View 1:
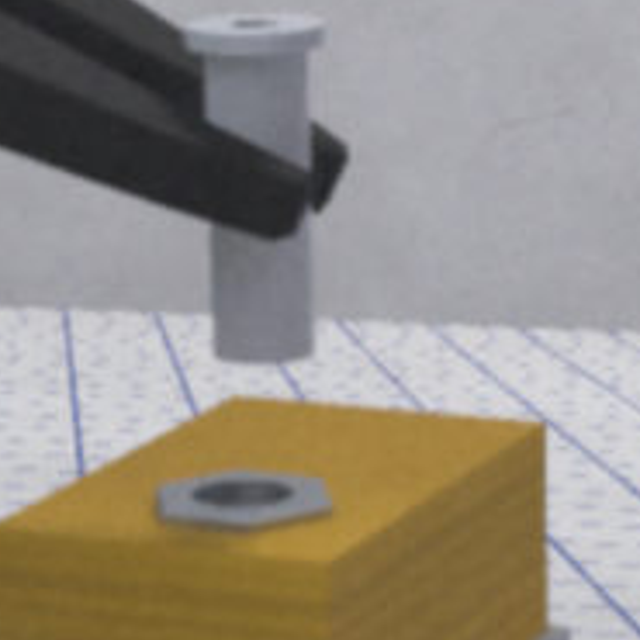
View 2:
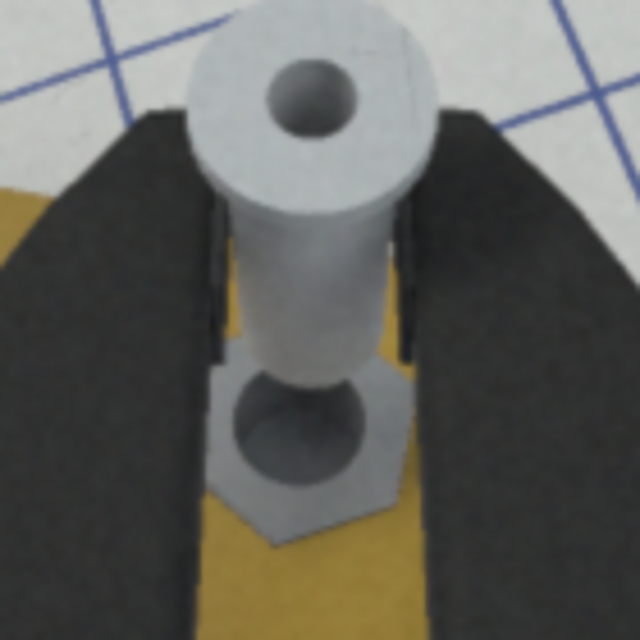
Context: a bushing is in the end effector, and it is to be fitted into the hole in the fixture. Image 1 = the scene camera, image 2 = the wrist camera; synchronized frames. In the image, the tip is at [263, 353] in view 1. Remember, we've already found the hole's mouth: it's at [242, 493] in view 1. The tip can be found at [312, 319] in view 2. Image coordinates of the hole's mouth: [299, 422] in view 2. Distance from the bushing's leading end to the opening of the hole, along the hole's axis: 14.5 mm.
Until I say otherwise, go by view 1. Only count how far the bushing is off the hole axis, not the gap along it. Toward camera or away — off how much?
1.6 mm toward the camera.
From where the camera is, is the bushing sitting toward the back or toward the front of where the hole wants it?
front
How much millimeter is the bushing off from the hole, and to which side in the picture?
2.4 mm to the right
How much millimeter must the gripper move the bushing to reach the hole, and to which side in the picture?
2.4 mm to the left
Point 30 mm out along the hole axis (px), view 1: [234, 194]
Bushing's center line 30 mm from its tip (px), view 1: [255, 48]
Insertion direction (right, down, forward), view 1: [0.03, 0.98, 0.19]
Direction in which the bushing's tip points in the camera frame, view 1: [0.03, 0.98, 0.19]
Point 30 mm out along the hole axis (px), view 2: [295, 270]
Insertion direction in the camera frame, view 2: [0.00, 0.43, 0.90]
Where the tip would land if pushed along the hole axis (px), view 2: [312, 388]
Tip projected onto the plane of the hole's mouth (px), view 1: [267, 497]
